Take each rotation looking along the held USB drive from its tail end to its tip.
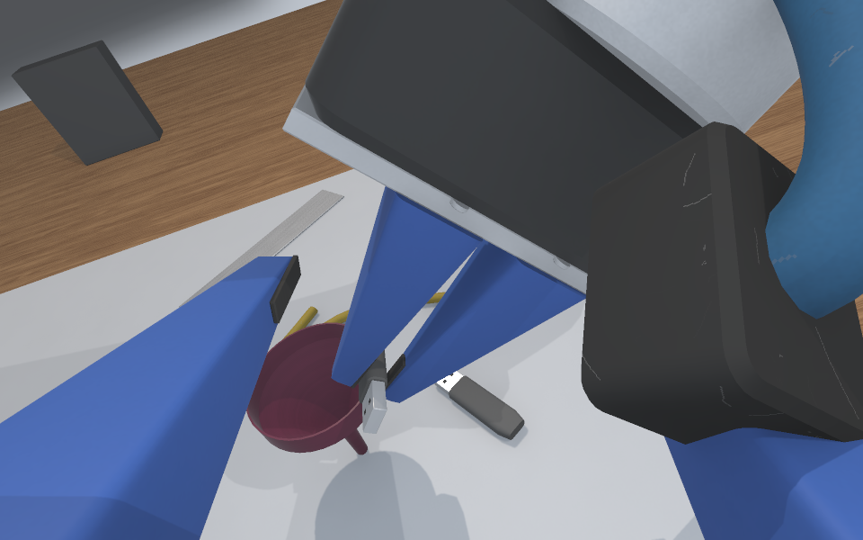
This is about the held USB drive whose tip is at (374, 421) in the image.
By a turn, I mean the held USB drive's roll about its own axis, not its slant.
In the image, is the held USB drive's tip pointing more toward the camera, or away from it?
Toward

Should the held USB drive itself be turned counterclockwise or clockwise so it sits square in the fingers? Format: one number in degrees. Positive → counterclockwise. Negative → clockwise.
12

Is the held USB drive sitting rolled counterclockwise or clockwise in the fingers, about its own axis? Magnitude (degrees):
12° clockwise
